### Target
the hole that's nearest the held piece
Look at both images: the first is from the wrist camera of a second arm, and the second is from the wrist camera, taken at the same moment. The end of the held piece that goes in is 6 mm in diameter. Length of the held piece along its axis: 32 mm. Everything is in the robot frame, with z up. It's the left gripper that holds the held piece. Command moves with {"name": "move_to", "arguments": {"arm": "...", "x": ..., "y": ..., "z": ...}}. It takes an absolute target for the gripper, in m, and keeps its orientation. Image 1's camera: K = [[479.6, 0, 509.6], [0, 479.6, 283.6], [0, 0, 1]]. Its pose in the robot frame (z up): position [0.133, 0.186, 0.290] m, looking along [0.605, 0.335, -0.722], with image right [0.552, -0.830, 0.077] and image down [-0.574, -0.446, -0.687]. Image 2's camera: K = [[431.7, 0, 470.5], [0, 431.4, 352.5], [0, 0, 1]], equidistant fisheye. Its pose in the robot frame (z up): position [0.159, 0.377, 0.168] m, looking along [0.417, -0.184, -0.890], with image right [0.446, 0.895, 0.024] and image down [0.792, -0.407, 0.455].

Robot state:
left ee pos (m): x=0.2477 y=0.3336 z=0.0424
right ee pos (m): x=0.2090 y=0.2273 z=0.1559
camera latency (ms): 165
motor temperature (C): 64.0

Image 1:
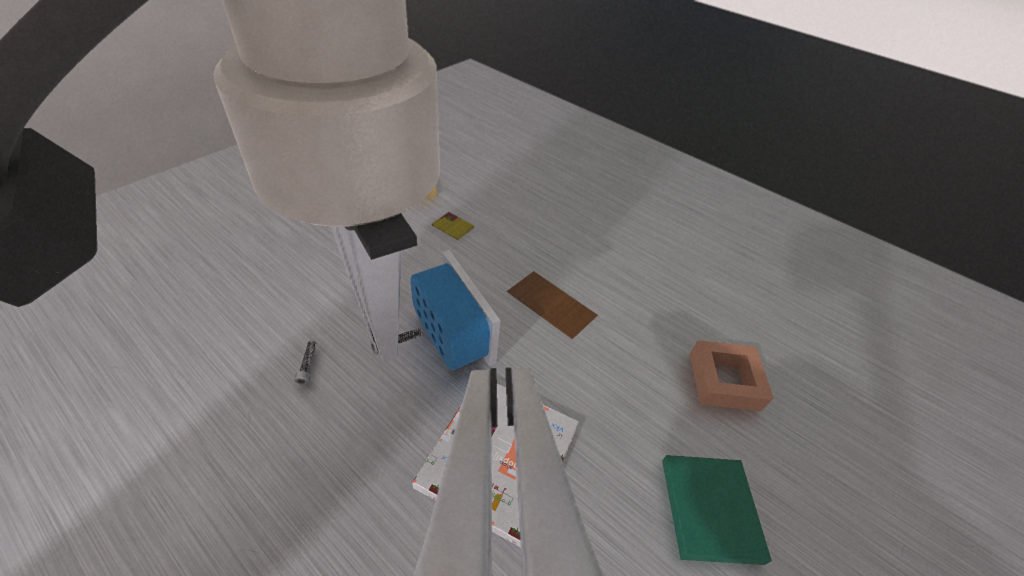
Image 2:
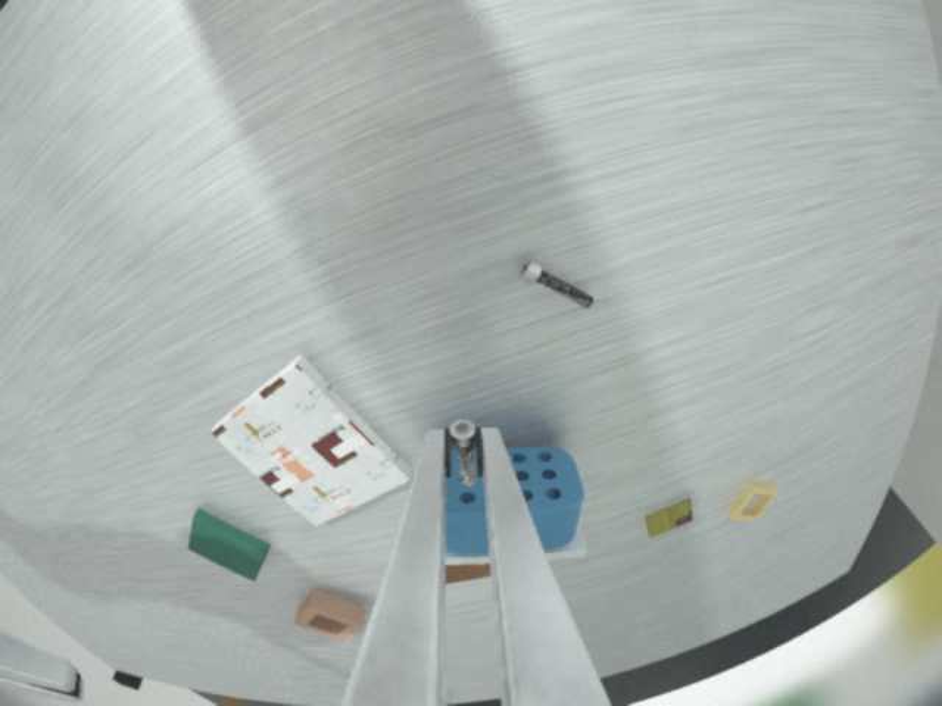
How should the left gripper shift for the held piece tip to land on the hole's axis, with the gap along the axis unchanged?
{"name": "move_to", "arguments": {"arm": "left", "x": 0.2474, "y": 0.3329, "z": 0.0391}}
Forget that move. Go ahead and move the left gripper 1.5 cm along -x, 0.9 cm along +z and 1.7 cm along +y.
{"name": "move_to", "arguments": {"arm": "left", "x": 0.2327, "y": 0.3506, "z": 0.0514}}
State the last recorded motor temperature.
64.0 C
